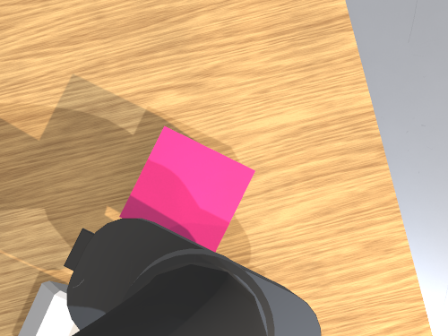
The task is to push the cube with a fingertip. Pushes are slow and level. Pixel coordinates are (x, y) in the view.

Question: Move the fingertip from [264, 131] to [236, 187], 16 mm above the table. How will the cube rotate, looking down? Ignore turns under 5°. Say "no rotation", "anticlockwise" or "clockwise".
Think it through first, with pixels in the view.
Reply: In the view, it goes mostly down.
The center of mass is at [187, 195].
The push's line passes right of the center of mass.
Pushing down, right of the center of mass, turns it clockwise.
Answer: clockwise
